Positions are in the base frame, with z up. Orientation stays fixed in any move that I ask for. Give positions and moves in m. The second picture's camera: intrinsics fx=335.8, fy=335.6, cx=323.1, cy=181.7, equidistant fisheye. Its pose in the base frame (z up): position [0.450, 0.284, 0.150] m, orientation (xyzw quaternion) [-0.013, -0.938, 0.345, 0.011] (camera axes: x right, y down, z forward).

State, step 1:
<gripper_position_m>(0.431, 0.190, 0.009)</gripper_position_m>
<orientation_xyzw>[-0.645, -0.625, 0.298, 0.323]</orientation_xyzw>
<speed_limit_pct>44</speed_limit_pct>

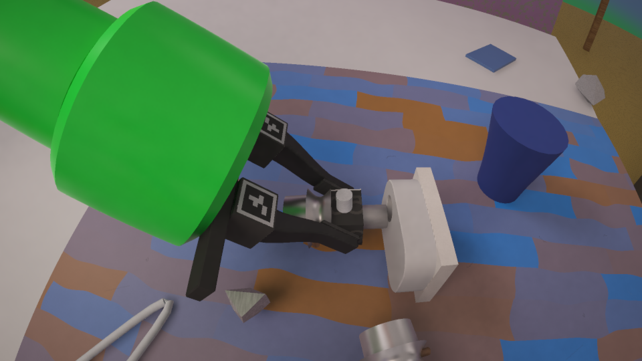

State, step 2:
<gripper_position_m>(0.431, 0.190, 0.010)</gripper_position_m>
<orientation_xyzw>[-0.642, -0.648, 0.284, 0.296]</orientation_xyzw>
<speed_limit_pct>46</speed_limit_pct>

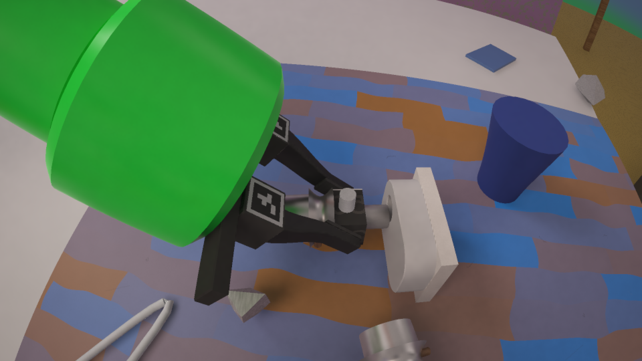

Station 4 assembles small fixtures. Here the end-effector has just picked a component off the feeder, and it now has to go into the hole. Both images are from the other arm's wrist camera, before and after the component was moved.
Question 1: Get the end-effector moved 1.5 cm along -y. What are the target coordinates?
(0.431, 0.175, 0.010)
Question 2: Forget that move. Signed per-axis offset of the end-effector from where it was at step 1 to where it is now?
(0.000, 0.000, 0.001)
